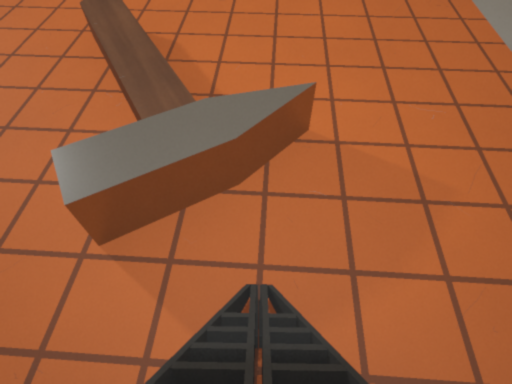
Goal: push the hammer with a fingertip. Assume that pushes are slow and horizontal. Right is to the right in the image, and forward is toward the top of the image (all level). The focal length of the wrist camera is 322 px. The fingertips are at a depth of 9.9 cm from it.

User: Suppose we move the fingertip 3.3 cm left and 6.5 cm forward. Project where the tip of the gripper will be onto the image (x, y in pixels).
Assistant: [180, 141]

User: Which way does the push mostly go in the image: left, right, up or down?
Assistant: up

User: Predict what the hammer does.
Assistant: It slides along with almost no turn.

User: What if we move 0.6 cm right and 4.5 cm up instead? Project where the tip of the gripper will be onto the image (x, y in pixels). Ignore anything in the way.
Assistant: [290, 207]
